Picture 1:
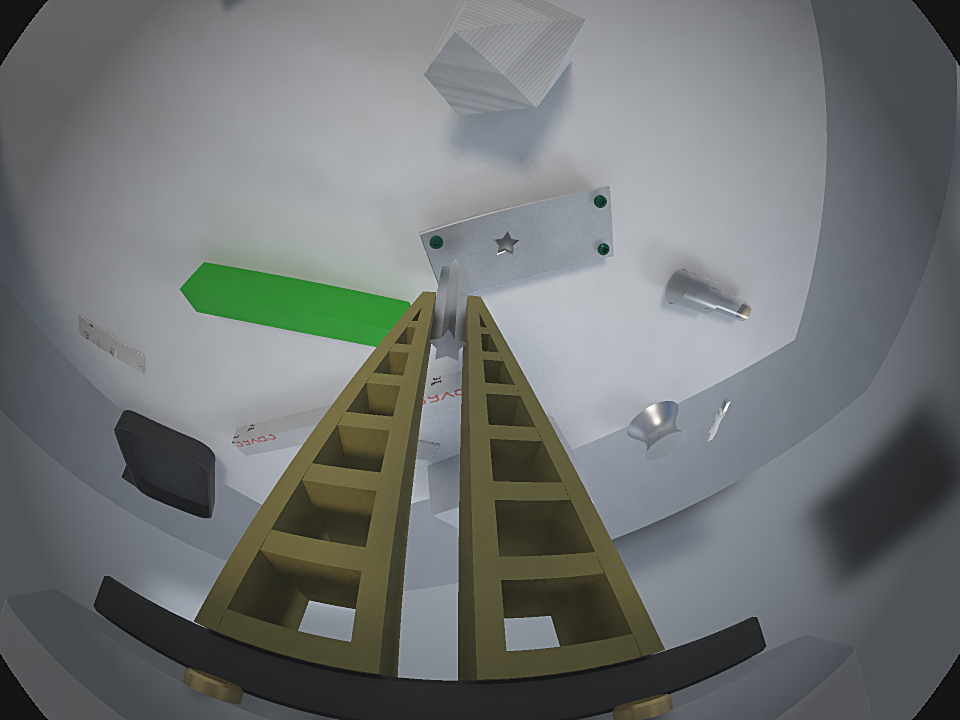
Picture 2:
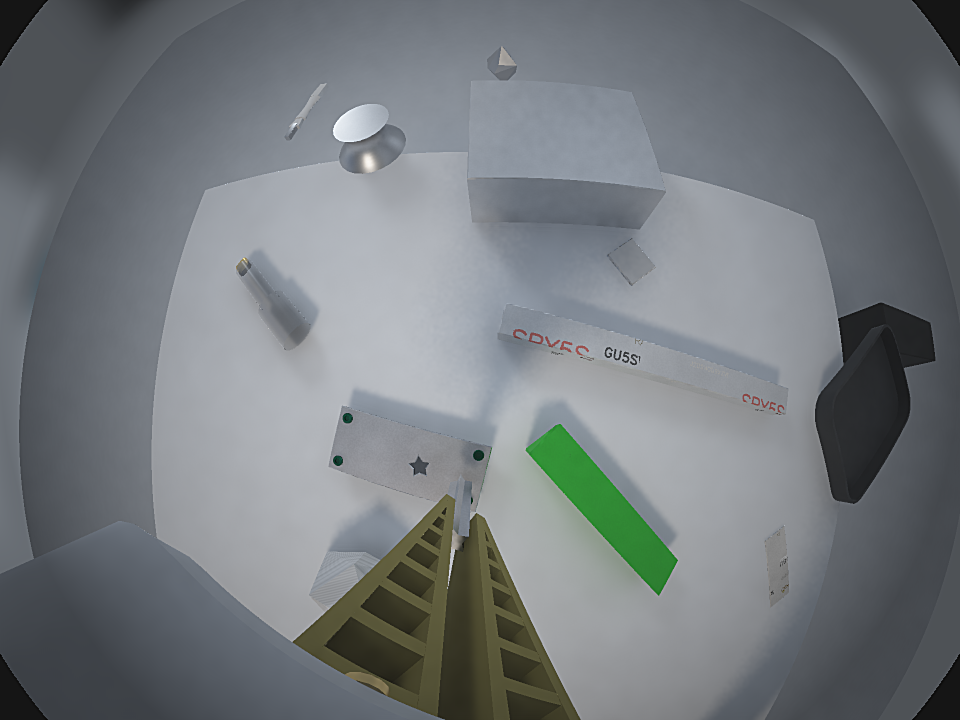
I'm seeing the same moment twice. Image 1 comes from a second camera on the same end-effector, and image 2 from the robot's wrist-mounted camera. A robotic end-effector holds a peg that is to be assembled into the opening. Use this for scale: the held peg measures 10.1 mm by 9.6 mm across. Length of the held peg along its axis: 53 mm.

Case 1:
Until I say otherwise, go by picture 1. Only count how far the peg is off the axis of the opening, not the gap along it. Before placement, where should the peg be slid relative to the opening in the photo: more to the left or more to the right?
It should be slid more to the right.

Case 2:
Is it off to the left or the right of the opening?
left

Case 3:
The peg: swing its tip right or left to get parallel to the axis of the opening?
Left

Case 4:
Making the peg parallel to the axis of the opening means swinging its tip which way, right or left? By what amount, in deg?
Left, 4 degrees

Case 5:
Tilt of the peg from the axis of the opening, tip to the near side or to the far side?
Far side

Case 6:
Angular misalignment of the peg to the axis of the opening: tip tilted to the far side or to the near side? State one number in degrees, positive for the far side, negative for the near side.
9
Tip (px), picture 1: (454, 271)
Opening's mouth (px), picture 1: (506, 244)
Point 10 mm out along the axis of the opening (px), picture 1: (511, 254)
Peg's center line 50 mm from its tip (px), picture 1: (448, 340)
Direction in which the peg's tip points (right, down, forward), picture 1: [-0.03, -0.58, 0.81]
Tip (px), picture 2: (461, 485)
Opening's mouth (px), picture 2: (419, 466)
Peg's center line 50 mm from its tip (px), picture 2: (453, 537)
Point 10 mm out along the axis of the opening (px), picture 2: (414, 469)
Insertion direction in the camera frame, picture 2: [0.04, 0.16, 0.99]
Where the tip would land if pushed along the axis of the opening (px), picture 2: (463, 480)
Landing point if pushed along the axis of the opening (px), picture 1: (452, 257)

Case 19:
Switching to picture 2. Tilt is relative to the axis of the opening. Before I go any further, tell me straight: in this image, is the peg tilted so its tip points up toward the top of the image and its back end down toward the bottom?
Yes

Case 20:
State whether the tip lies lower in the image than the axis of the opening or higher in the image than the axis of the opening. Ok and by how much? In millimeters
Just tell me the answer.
Lower, 6.3 mm

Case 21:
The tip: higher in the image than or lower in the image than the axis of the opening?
Lower

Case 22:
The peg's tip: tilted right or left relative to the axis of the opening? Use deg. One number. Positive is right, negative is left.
-2
